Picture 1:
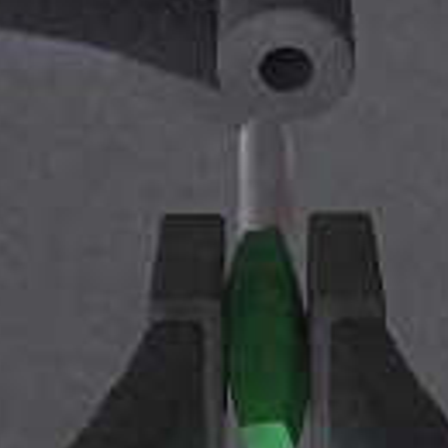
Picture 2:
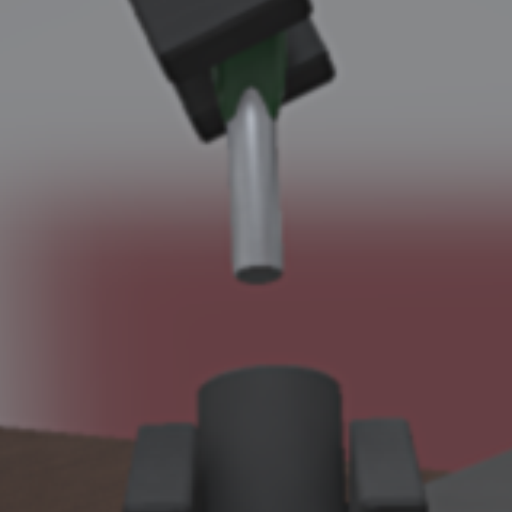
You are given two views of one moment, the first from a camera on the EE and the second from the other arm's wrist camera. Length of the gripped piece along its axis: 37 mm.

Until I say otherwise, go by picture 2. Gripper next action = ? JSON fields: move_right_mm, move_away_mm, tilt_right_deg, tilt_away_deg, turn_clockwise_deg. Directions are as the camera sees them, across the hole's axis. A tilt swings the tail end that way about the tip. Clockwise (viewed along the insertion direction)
{"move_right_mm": 0.4, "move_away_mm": 2.0, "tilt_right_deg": 0, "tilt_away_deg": 0, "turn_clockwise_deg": 0}
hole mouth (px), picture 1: [286, 69]
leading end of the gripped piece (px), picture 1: [265, 136]
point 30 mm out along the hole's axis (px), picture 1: [291, 290]
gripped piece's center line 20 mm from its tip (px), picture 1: [266, 290]
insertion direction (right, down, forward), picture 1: [0.00, -0.69, 0.72]
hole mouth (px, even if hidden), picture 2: [268, 388]
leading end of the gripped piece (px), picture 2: [258, 275]
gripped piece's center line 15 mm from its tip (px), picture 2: [251, 123]
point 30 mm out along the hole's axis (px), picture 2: [254, 86]
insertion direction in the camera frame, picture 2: [0.05, 0.96, -0.27]
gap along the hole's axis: 10.1 mm
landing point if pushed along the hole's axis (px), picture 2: [263, 380]
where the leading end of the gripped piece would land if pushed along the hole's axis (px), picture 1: [264, 69]
